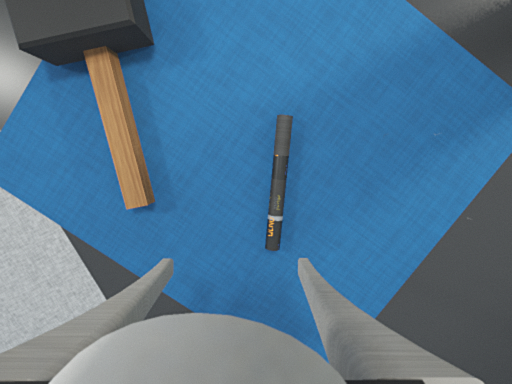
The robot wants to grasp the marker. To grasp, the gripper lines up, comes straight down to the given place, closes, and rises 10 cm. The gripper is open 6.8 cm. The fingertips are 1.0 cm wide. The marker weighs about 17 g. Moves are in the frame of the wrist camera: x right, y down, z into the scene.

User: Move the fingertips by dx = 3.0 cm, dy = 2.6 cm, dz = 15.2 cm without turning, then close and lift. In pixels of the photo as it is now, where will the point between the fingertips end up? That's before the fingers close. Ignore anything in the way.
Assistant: (273, 252)

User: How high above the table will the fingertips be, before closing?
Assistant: 0.6 cm

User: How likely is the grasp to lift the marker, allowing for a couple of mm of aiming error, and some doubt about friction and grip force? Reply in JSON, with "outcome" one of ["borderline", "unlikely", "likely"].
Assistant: {"outcome": "unlikely"}

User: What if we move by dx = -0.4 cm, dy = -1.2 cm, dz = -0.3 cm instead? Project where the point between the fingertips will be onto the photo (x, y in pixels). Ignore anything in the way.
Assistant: (227, 244)

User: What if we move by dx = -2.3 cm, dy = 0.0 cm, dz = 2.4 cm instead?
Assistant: (202, 255)

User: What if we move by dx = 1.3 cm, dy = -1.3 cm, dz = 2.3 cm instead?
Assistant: (258, 235)

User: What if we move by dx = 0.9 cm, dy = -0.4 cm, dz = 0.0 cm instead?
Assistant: (251, 258)

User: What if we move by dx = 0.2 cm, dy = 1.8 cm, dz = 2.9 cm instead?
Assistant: (241, 281)

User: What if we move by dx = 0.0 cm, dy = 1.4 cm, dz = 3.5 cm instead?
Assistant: (239, 273)

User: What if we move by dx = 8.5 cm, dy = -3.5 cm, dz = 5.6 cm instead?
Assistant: (355, 199)

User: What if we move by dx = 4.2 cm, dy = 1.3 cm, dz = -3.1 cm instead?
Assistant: (326, 314)
